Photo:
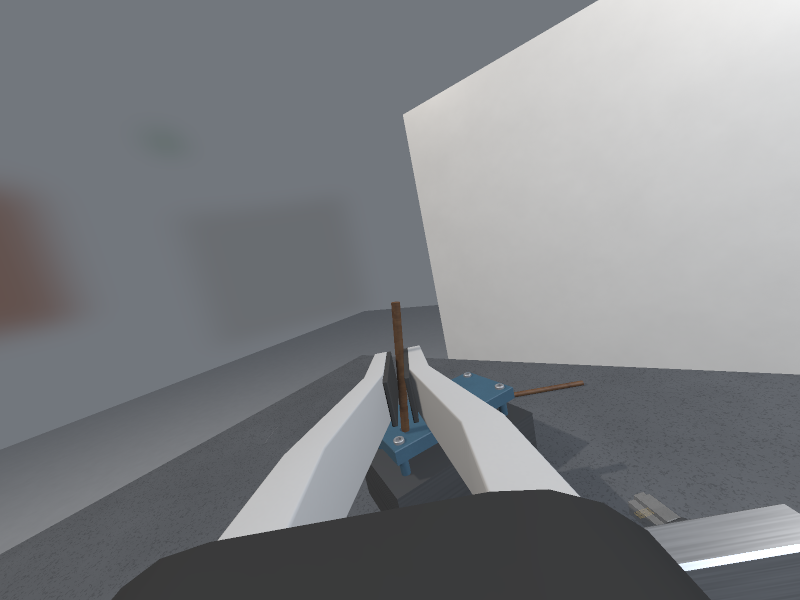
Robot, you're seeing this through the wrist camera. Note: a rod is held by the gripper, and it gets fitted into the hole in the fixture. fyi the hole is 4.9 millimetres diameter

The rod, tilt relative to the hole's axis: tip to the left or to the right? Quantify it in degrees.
Left, 7°
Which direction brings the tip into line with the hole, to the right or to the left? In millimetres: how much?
Left, 0.5 mm
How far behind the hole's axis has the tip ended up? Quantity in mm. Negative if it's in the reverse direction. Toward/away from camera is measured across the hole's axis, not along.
-3.8
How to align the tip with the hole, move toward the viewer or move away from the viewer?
Away
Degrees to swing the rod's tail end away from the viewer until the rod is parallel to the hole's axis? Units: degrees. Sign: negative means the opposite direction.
2
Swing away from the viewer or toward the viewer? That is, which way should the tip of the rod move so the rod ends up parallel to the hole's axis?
Toward
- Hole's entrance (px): (404, 428)
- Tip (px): (405, 429)
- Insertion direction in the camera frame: [0.20, 0.97, 0.16]
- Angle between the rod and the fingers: 89°
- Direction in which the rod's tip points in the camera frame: [0.07, 0.98, 0.18]
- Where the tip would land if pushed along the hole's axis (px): (405, 431)
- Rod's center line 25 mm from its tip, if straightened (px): (395, 386)
